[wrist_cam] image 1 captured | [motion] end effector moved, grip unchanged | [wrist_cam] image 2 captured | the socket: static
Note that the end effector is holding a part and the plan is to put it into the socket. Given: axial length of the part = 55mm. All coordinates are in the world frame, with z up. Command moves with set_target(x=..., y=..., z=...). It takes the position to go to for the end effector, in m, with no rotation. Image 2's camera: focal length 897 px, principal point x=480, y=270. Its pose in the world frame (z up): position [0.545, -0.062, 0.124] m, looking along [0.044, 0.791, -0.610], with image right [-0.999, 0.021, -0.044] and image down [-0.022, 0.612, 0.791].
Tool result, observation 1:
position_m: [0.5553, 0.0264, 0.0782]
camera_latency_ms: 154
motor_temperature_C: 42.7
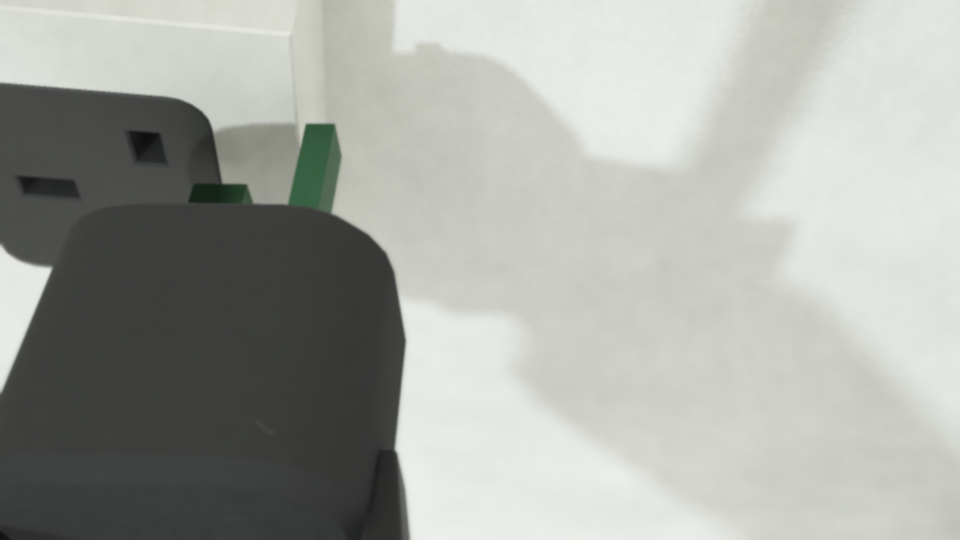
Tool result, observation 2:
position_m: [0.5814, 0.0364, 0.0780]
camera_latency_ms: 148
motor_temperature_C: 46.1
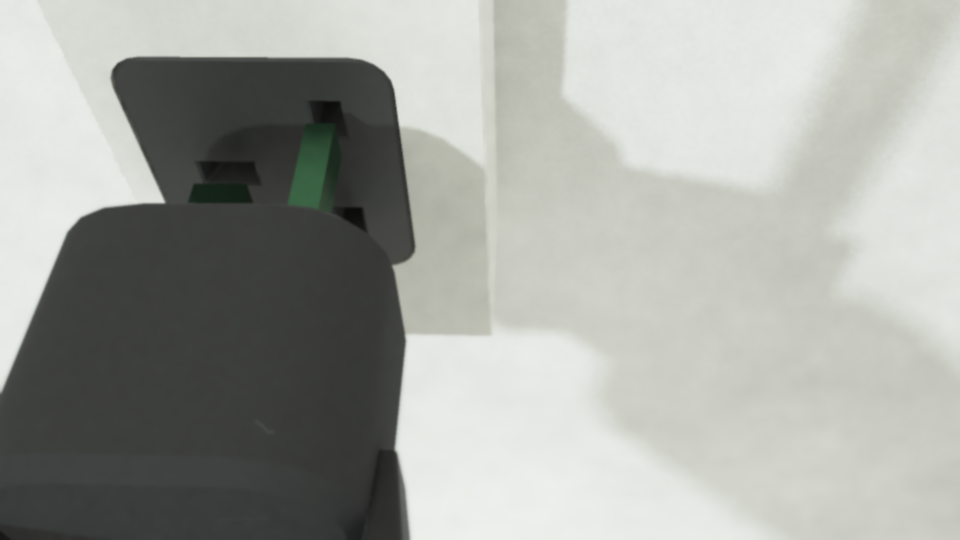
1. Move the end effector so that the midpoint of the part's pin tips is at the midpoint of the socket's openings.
set_target(x=0.5814, y=0.0363, z=0.0747)
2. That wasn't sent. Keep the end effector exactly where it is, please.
set_target(x=0.5814, y=0.0364, z=0.0780)
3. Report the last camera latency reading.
148 ms
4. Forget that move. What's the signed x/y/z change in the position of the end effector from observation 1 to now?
[0.0261, 0.0100, -0.0002]
